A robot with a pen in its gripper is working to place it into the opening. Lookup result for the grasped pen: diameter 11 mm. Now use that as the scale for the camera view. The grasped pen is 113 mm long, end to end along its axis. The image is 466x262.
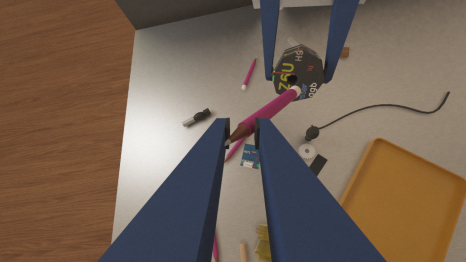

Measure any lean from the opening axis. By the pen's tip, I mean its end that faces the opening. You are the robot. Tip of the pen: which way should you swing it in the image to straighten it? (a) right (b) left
b
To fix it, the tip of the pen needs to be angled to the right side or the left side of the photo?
It needs to be angled to the left side.
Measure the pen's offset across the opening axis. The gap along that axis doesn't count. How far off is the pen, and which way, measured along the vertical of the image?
2.4 mm toward the bottom
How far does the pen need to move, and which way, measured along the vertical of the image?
2.4 mm toward the top
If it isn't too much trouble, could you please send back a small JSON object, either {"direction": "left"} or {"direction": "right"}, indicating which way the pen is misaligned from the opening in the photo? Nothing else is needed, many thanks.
{"direction": "right"}
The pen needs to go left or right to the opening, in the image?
Left
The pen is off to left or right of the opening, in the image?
Right
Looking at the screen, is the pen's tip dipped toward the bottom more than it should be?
No
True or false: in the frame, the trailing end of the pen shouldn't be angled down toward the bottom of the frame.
True
